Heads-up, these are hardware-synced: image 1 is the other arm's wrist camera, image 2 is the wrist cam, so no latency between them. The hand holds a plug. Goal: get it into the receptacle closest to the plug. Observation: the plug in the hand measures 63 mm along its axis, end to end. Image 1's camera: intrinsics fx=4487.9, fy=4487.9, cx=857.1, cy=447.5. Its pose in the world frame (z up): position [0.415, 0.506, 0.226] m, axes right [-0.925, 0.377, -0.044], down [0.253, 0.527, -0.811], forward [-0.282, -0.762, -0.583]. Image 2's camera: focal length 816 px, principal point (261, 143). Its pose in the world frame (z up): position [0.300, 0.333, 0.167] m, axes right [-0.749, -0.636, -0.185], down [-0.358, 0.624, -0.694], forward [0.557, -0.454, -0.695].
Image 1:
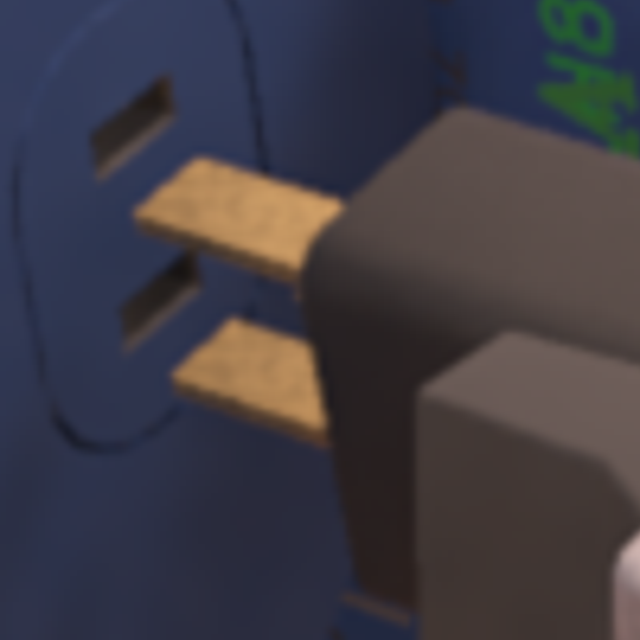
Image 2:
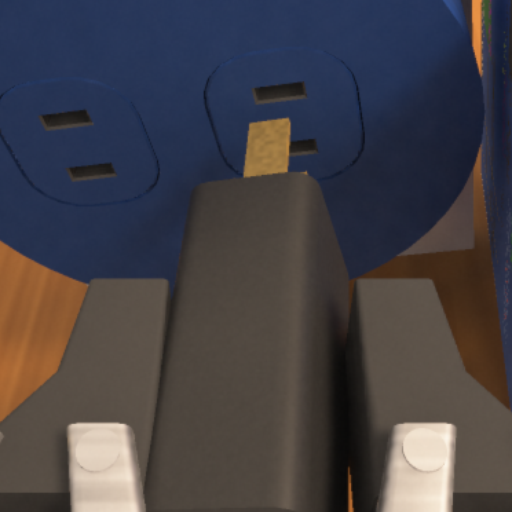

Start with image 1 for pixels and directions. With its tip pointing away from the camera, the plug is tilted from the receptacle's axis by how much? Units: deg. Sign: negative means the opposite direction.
2
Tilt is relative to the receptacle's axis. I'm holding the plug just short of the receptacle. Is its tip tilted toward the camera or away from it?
Away from the camera.
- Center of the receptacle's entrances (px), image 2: (286, 121)
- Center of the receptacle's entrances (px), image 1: (147, 212)
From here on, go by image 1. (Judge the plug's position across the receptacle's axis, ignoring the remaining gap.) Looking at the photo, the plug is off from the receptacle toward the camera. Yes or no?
No
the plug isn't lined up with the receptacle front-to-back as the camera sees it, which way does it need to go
forward, toward the camera
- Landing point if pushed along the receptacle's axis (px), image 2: (280, 135)
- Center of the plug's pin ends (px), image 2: (280, 149)
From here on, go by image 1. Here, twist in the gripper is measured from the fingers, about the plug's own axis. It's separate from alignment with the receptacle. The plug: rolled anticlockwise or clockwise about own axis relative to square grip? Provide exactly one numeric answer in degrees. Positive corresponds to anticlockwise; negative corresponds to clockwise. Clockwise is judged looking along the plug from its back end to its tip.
15
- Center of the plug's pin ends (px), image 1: (182, 275)
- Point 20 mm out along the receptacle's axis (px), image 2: (286, 216)
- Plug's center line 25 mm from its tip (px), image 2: (270, 277)
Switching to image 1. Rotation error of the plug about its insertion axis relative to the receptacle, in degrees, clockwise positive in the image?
-4
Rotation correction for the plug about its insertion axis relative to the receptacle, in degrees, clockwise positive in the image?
+4
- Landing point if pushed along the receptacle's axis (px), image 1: (140, 263)
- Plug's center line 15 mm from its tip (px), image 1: (375, 340)
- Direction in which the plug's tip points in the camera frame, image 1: [-0.85, -0.28, 0.45]
